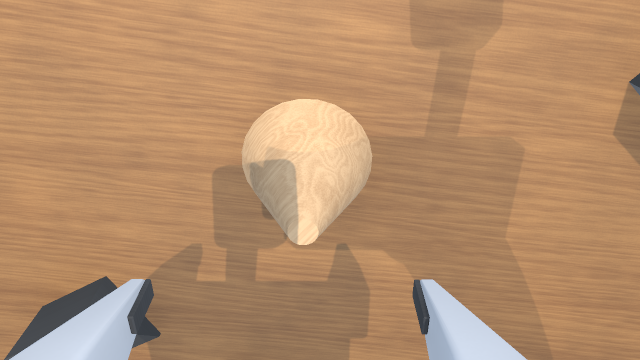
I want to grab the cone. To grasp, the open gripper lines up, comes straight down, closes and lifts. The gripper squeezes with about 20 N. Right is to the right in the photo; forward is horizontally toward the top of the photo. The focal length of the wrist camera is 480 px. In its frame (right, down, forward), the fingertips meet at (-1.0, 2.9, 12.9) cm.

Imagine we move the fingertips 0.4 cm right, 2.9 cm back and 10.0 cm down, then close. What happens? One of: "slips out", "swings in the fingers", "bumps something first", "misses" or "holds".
holds

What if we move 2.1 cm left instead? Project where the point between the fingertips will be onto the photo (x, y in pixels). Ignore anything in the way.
(205, 286)

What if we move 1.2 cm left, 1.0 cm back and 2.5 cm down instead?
(253, 260)

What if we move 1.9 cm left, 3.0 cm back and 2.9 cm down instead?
(236, 298)

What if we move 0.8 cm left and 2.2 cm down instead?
(260, 239)

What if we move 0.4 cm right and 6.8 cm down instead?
(304, 171)

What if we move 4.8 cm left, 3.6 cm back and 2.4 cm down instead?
(152, 321)

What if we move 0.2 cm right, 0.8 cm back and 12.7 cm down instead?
(304, 132)
